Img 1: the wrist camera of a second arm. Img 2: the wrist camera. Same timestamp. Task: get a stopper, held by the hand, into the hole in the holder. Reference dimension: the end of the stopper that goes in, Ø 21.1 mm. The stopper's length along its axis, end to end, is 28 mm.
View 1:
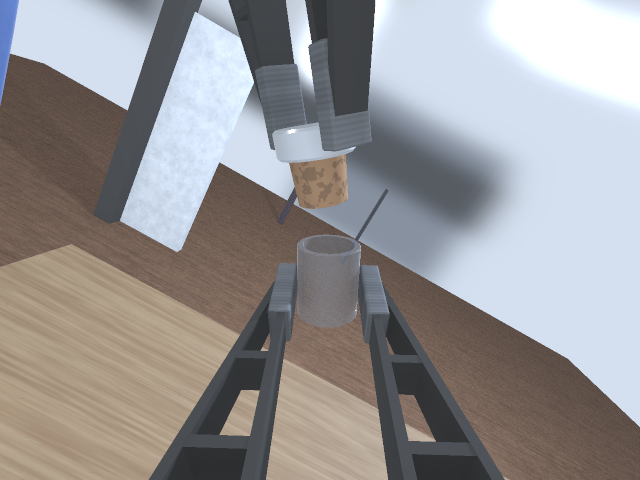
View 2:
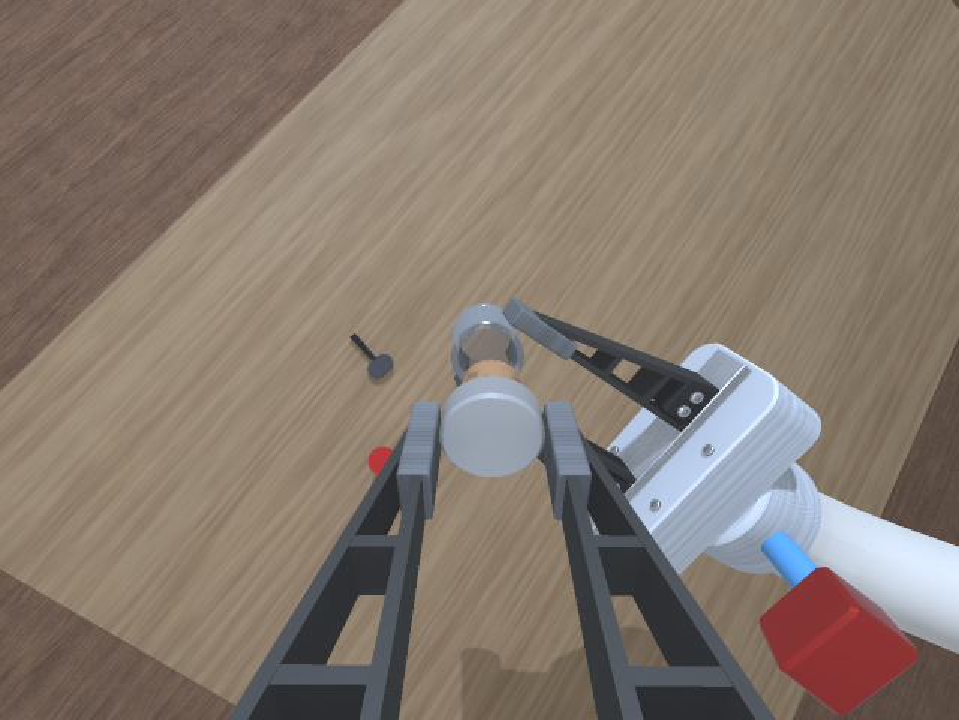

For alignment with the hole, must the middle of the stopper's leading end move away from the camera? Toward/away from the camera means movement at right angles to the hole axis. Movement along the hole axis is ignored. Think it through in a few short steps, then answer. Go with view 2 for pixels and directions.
View 2: leading end at (490, 385), hole at (487, 357)
View 1: leading end at (323, 200), hole at (328, 244)
Let g be the gap along the axis, d the offset away from view 2's camera, and s the offset to the right in view 2
s ≈ -0.5 mm
In view 2 it looks 9.2 mm out along the axis: 0.32 g + 0.95 d = 9.2
In view 1 it looks 17.0 mm out along the axis: 0.94 g - 0.24 d - 0.24 s = 17.0
Solving: g = 18.8 mm, d = 3.3 mm
Final answer: no

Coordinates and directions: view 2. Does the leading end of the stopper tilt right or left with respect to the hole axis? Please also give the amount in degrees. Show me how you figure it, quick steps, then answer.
Leading end at (490, 385)
20 mm back along its center line: (491, 421)
If it were straight, that would be at (494, 411)
The difference has a component of 4.6 px left
At about 3.44 px/mm, that's 4.6 / 3.44 = 1.3 mm
Its tail end leans asin(1.3 / 20) = 4° that way, so its leading end points right
Final answer: right, 4°

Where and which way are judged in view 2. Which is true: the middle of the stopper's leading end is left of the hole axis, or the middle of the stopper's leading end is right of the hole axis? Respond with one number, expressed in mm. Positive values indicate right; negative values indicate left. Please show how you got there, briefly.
Leading end at (490, 385), hole at (487, 357)
Gap along the axis ≈ 18.8 mm
Pushed straight in, it lands at (487, 366)
Its miss has a component of 1.4 px left
Scale that way ≈ 2.74 px/mm
Offset = 1.4 / 2.74 = 0.5 mm
Final answer: -0.5

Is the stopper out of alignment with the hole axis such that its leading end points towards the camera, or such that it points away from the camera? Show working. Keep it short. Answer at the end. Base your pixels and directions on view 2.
Leading end at (490, 385)
20 mm back along its center line: (491, 421)
If it were straight, that would be at (494, 411)
The difference has a component of 10.3 px away from the camera
At about 3.13 px/mm, that's 10.3 / 3.13 = 3.3 mm
Its tail end leans asin(3.3 / 20) = 9° that way, so its leading end points towards the camera
Final answer: towards

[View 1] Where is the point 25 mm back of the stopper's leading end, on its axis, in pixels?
(313, 134)

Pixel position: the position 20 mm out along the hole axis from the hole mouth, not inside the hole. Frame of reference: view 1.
(330, 197)

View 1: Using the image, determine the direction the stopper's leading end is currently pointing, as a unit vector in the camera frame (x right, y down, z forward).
[0.15, 0.91, 0.38]

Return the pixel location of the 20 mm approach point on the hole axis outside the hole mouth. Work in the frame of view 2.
(490, 376)

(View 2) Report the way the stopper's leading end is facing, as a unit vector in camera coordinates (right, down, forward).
[0.01, -0.48, 0.88]

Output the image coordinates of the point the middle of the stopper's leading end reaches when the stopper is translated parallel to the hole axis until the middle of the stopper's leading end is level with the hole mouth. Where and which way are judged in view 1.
(322, 245)
